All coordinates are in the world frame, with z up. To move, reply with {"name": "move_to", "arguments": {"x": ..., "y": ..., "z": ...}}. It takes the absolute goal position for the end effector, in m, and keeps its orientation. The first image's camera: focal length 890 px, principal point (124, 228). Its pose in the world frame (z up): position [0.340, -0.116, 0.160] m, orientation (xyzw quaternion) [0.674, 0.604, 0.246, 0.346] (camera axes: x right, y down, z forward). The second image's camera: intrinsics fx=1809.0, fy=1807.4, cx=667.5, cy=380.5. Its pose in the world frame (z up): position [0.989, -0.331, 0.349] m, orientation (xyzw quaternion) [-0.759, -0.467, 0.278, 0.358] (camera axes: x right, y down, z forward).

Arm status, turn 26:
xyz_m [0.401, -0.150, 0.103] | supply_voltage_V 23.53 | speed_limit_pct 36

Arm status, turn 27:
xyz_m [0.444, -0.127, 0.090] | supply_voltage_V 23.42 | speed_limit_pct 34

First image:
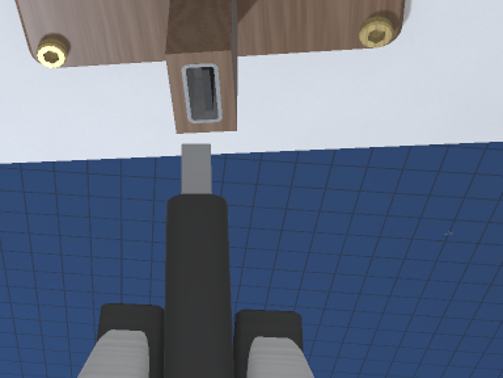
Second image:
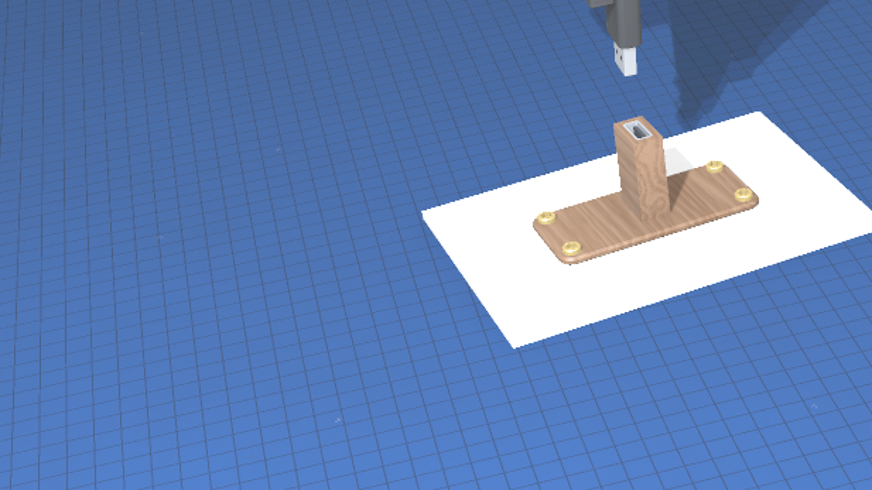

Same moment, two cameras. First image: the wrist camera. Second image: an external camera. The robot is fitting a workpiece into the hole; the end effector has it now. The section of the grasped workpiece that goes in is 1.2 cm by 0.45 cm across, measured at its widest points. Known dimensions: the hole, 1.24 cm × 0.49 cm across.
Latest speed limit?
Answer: 34%
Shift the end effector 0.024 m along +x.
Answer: {"name": "move_to", "arguments": {"x": 0.468, "y": -0.127, "z": 0.090}}
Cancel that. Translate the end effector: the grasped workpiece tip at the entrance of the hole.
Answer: {"name": "move_to", "arguments": {"x": 0.449, "y": -0.127, "z": 0.067}}
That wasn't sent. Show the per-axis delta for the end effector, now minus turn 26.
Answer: [0.043, 0.023, -0.013]
